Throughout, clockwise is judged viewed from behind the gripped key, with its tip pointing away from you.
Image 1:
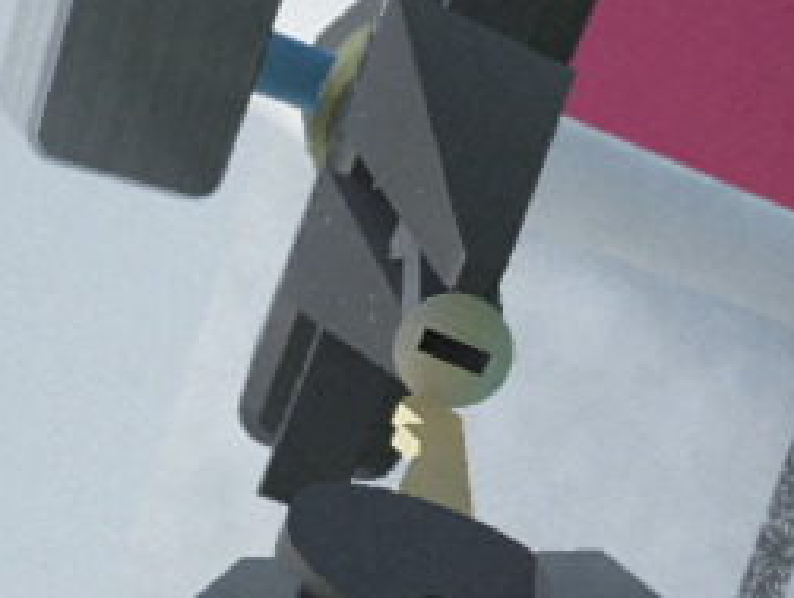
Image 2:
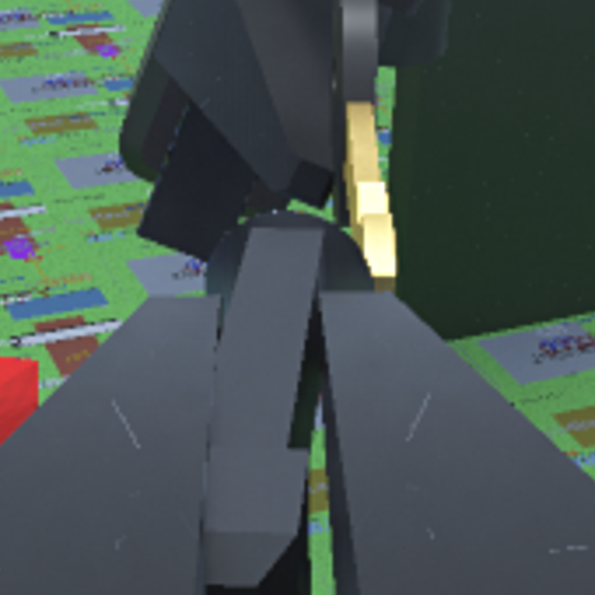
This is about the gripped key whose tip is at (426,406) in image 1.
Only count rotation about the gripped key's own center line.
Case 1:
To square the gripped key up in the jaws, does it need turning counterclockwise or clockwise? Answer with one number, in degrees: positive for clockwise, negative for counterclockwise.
-23
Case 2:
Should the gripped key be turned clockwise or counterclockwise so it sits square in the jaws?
Counterclockwise
